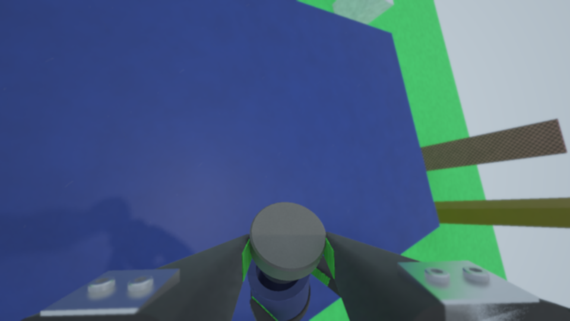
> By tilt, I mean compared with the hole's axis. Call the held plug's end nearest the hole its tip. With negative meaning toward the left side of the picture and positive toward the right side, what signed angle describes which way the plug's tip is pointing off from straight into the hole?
-8.8°
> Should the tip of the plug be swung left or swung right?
It should be swung right.
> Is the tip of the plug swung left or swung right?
It's swung left.
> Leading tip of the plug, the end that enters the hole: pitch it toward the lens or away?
Toward the lens
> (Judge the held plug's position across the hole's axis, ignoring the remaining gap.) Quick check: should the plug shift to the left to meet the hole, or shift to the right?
It should shift to the left.
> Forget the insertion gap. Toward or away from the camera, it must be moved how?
Away from the camera
